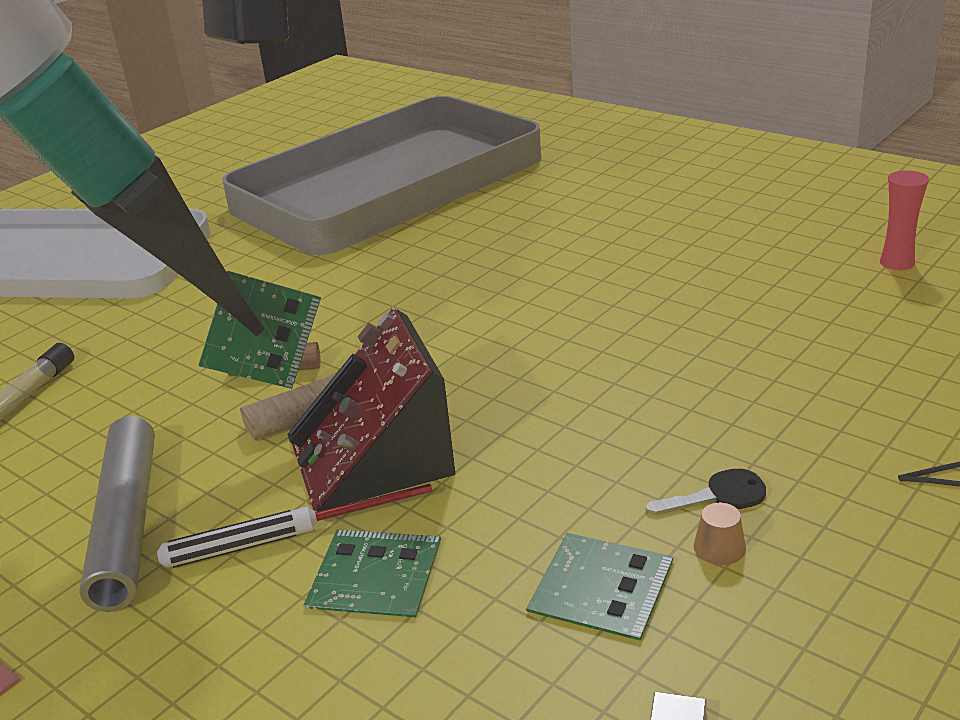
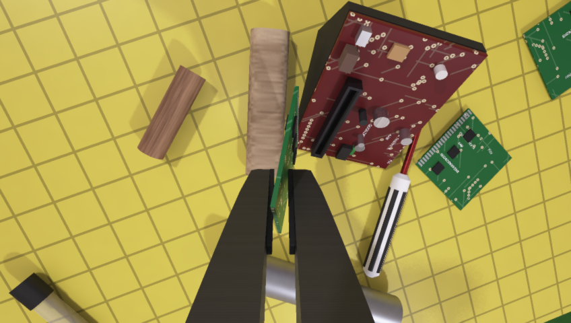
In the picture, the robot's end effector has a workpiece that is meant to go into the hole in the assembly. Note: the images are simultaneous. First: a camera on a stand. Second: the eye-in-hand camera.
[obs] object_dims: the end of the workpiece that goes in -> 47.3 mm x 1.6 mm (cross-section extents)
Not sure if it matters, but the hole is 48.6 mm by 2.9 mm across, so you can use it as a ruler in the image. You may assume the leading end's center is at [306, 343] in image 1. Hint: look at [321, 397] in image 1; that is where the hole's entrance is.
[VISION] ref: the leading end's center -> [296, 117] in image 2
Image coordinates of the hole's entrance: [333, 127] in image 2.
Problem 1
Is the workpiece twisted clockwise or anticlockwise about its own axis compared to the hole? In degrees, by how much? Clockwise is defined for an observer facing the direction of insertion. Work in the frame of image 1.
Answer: 15° anticlockwise
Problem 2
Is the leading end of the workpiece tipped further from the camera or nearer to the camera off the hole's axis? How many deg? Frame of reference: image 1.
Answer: 8° nearer
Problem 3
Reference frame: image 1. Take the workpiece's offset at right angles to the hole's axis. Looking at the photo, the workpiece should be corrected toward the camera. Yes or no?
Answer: Yes
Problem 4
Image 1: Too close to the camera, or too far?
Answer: Too far.
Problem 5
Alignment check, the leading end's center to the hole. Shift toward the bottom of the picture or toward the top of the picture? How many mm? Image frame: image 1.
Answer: 19.6 mm down
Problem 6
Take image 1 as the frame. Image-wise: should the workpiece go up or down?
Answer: Down
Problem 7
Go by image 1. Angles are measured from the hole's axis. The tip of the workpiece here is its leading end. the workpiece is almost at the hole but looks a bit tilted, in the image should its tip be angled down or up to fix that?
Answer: its tip should be angled down.
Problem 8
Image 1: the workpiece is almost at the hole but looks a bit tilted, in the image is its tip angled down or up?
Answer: its tip is angled up.
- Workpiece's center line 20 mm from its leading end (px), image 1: [267, 332]
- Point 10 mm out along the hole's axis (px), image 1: [304, 388]
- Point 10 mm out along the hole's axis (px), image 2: [334, 142]
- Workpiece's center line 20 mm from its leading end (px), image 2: [288, 159]
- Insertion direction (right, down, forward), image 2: [0.07, -0.79, 0.61]
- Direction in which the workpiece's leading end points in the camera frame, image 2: [0.18, -0.91, 0.37]
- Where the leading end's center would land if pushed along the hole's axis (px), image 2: [298, 98]
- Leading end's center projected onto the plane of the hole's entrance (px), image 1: [327, 355]
